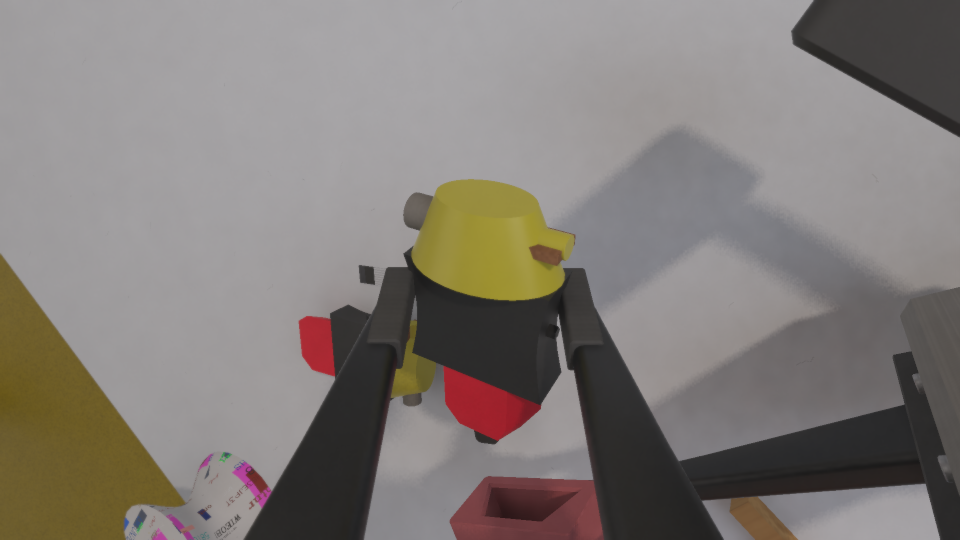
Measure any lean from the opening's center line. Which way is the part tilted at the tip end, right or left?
Left
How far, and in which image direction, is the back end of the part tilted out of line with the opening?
14° to the right
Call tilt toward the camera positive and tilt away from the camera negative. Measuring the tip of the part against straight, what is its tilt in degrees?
-27°
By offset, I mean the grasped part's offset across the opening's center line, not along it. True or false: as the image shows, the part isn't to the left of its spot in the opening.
False
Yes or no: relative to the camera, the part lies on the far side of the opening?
No
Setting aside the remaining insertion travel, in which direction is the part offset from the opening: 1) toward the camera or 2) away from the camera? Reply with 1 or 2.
1
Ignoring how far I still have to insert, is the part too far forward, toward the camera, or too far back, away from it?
It's too far forward.
